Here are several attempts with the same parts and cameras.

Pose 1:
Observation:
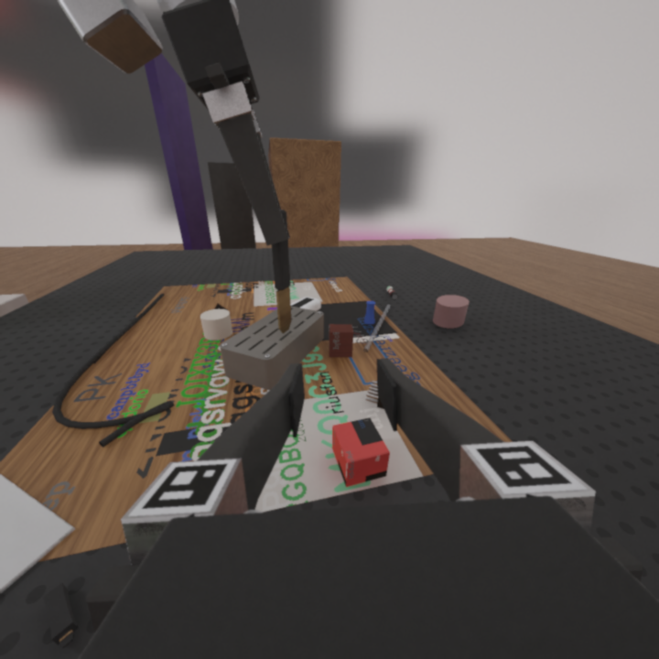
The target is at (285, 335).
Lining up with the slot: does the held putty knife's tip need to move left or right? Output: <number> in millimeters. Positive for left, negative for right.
0.3
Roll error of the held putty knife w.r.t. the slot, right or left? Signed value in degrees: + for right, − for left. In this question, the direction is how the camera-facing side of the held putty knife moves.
0
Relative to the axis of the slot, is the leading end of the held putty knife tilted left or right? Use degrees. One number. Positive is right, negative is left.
0
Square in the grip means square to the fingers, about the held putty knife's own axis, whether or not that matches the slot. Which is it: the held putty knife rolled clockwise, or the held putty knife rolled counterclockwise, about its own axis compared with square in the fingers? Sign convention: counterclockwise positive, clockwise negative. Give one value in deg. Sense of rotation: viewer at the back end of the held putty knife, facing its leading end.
-30
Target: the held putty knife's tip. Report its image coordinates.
(285, 331)
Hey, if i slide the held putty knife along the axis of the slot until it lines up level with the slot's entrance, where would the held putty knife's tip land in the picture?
(286, 335)
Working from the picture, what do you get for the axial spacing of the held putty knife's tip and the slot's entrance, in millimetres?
4.6 mm

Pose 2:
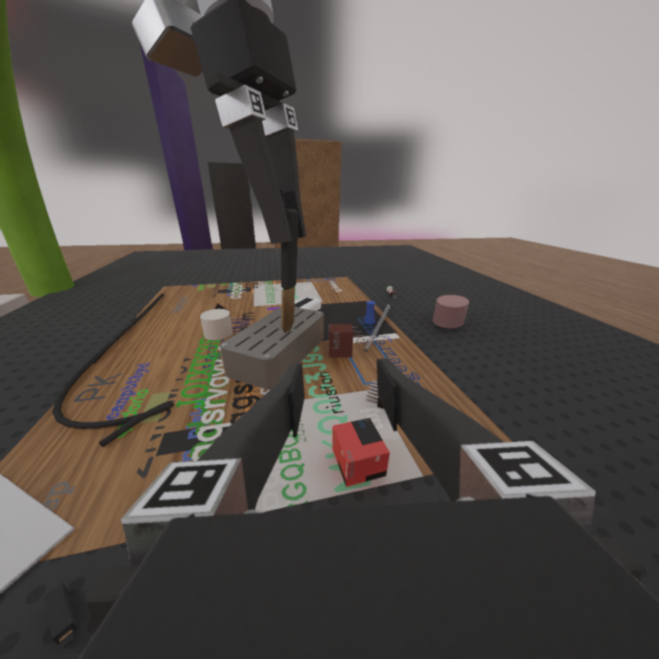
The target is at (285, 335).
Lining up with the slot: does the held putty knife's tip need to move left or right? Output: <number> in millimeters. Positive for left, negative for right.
2.3
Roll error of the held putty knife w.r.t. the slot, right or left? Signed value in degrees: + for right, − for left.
0
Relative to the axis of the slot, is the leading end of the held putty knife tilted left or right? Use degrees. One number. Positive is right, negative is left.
-4
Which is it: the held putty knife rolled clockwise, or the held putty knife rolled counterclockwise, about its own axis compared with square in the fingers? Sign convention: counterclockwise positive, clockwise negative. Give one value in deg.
0
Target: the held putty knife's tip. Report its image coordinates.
(287, 331)
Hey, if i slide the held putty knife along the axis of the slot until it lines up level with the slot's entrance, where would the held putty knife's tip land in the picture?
(288, 336)
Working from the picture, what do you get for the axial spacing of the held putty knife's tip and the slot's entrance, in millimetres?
5.4 mm

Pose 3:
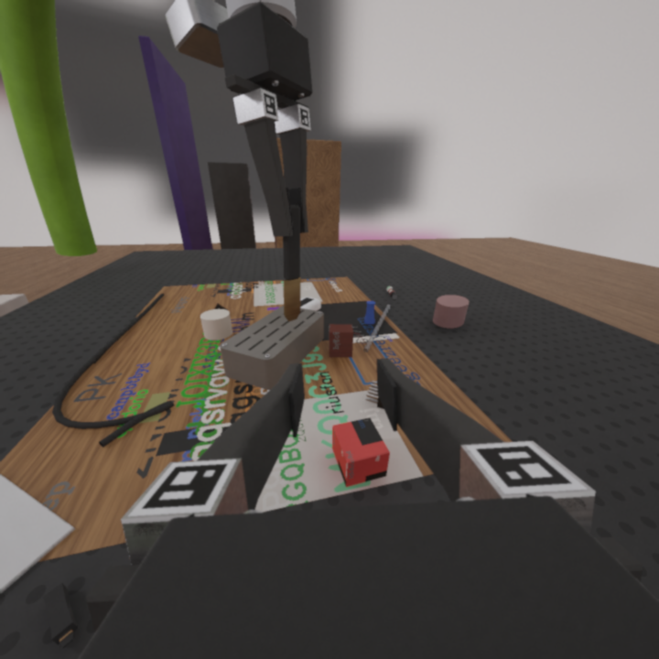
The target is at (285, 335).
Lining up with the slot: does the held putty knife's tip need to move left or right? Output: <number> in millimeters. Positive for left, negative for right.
8.2
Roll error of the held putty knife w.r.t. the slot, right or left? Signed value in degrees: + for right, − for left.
-21
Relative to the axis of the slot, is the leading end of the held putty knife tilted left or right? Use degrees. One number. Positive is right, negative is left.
-2
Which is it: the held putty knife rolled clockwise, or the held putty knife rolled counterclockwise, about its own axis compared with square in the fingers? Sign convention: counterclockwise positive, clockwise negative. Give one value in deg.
-16
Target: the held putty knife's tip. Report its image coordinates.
(292, 320)
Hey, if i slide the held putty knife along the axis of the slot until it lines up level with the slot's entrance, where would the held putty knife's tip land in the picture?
(292, 326)
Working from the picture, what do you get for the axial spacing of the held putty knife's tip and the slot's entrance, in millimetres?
7.5 mm
